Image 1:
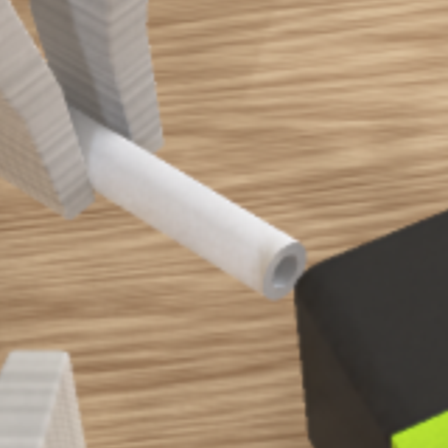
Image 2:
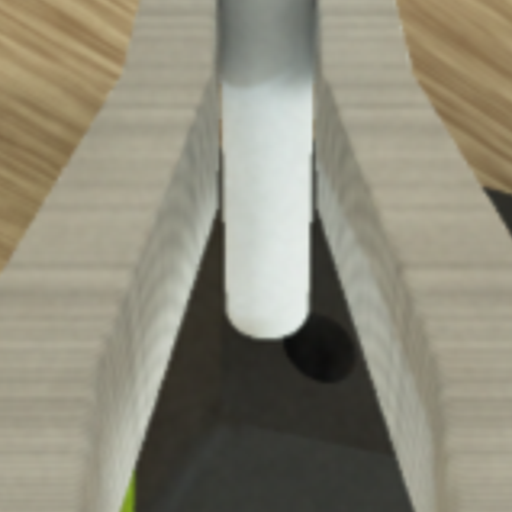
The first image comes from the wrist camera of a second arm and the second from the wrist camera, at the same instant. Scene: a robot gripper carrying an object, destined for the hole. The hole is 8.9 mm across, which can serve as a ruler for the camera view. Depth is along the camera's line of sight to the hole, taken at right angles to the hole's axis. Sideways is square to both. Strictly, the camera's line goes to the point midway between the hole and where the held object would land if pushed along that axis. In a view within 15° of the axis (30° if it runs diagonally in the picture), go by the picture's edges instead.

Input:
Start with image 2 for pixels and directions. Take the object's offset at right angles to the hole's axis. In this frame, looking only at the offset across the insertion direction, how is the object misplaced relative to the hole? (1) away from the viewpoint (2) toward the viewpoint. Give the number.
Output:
2
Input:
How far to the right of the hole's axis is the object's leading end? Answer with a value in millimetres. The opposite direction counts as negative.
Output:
-7
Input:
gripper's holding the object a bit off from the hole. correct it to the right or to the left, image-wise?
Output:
to the right
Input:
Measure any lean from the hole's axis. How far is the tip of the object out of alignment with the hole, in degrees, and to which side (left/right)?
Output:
22 degrees, right
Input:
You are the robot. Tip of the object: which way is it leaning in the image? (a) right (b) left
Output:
a
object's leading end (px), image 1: [285, 271]
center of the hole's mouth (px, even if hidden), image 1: [375, 296]
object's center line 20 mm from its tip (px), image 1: [179, 207]
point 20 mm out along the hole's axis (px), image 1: [309, 196]
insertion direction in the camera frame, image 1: [0.48, 0.73, -0.48]
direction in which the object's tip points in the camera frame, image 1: [0.77, 0.48, -0.41]
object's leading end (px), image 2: [267, 306]
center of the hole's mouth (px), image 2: [319, 347]
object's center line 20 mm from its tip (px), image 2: [267, 172]
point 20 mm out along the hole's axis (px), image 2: [397, 245]
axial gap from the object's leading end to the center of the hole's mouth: 8 mm
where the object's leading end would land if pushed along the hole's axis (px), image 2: [239, 345]
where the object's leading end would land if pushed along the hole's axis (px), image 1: [310, 312]
